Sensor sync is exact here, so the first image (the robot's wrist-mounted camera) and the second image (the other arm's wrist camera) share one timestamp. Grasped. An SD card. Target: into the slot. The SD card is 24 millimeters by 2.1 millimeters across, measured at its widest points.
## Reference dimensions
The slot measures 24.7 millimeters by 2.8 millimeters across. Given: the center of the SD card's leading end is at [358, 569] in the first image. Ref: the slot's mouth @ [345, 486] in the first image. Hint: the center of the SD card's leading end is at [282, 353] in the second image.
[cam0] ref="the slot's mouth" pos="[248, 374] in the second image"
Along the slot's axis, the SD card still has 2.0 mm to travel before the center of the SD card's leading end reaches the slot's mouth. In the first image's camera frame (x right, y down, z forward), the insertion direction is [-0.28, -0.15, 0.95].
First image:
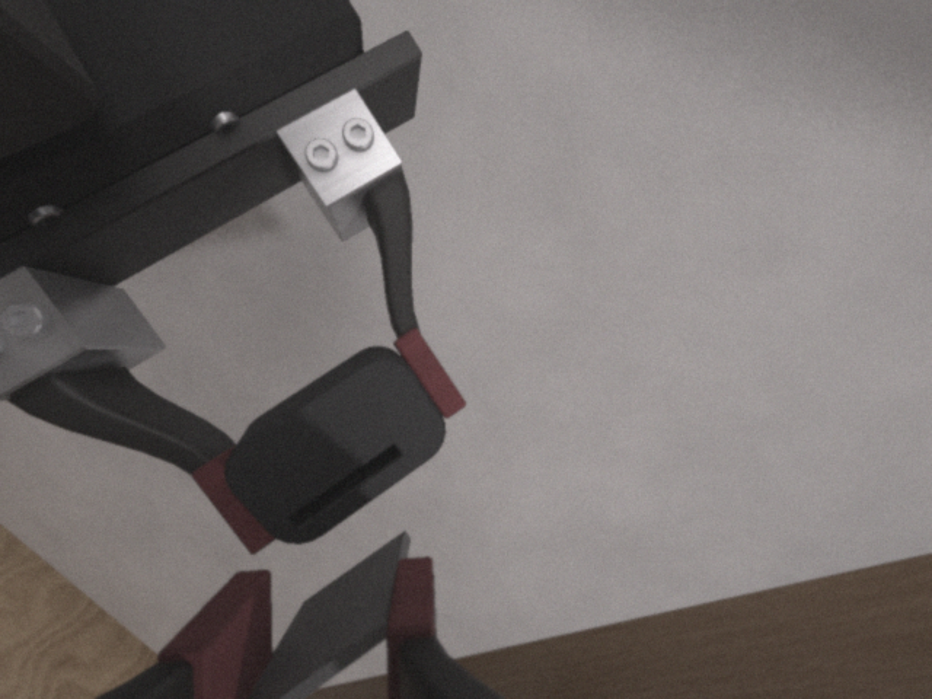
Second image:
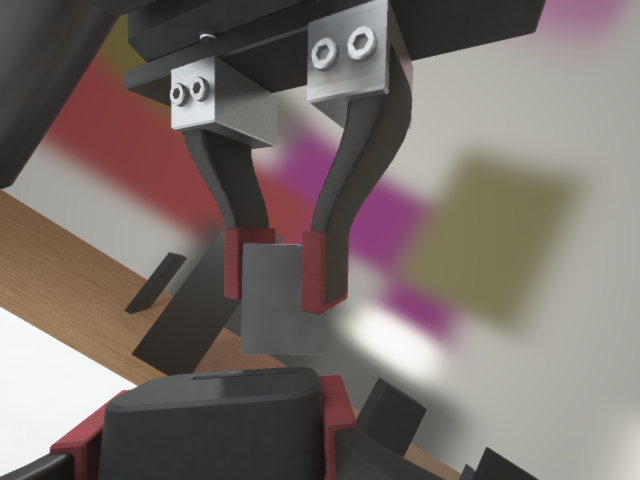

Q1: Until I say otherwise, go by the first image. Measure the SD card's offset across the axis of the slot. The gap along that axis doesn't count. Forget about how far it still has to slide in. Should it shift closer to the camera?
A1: Yes
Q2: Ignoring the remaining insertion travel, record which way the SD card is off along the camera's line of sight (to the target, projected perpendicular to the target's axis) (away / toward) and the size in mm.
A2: Away, 16.9 mm
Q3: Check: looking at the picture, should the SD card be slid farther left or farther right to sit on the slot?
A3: Farther left
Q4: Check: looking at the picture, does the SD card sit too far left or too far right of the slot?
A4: Too far right
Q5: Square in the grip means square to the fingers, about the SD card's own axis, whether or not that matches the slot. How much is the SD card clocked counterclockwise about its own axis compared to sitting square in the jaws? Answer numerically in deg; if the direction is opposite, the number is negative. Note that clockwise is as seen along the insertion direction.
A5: 32
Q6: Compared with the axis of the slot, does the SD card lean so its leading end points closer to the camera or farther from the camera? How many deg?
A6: farther, 12°
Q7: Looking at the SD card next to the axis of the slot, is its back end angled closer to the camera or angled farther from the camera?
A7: closer
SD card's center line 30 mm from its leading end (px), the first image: [313, 674]
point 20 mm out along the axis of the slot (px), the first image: [346, 546]
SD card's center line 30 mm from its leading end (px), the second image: [286, 251]
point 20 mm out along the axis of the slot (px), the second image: [248, 289]
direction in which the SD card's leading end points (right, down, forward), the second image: [-0.04, 1.00, 0.07]
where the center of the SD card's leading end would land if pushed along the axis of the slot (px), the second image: [283, 360]
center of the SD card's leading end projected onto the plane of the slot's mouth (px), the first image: [357, 563]
